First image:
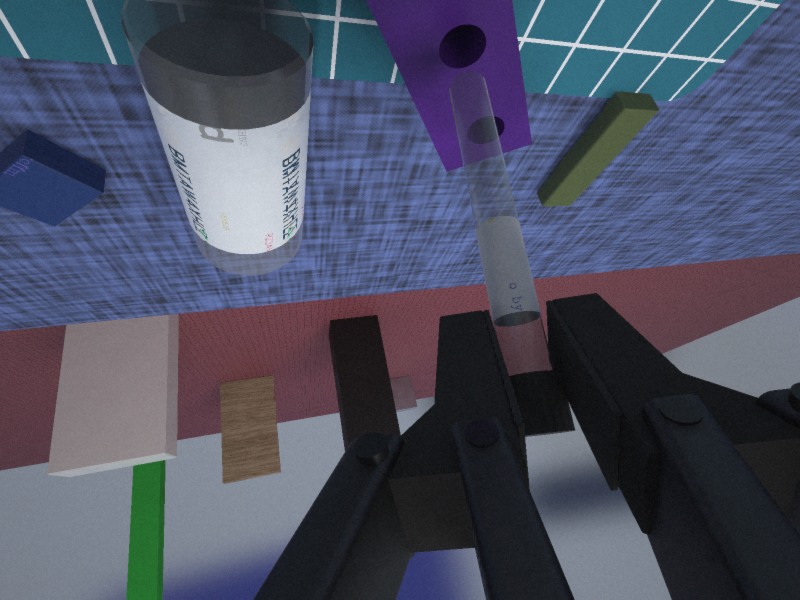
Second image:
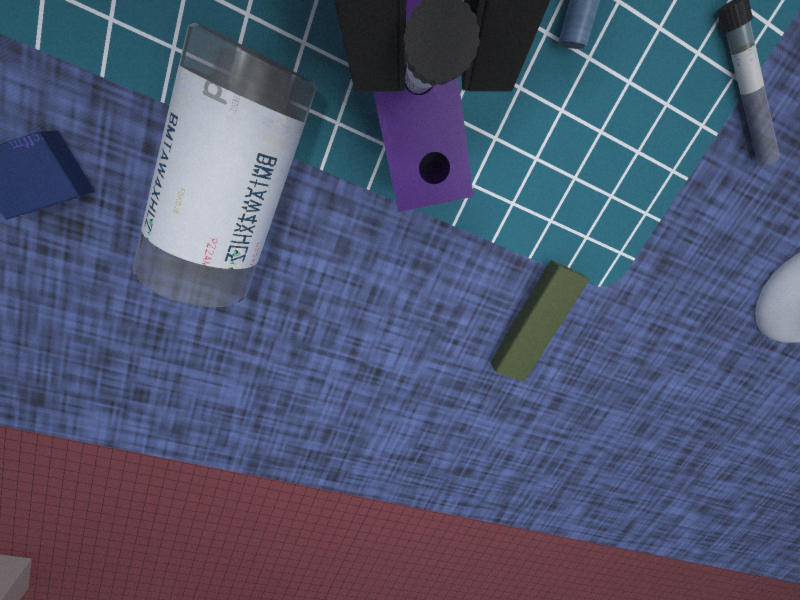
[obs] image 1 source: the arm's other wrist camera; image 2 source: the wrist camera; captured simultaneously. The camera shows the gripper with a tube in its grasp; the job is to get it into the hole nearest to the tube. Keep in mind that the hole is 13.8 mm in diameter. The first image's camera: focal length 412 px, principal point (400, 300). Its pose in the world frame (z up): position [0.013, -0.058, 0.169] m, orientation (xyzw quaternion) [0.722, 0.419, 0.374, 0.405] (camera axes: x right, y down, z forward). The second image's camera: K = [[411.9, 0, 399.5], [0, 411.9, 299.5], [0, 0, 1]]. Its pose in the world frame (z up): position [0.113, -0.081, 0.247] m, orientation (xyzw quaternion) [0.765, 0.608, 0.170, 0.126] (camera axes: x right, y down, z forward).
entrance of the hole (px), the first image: (462, 47)
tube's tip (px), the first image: (466, 85)
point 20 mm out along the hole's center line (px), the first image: (473, 99)
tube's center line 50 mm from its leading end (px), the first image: (499, 238)
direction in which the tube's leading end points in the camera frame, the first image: [-0.10, -0.93, 0.36]
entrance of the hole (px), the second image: (419, 76)
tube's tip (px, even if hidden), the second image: (418, 78)
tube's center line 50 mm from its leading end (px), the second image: (426, 65)
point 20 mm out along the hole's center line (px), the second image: (421, 72)
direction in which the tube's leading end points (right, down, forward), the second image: [0.00, -0.42, 0.91]
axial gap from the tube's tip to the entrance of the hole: 13.0 mm
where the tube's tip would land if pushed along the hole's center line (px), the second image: (417, 80)
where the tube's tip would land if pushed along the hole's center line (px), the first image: (460, 52)
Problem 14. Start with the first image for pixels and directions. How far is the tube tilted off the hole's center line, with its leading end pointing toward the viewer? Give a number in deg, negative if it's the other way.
0
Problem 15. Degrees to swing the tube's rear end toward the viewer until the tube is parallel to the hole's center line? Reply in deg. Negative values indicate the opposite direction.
0
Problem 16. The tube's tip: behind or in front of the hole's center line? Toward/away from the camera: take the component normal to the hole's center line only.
behind
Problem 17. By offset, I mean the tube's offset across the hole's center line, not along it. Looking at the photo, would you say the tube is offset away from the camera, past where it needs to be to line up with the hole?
Yes
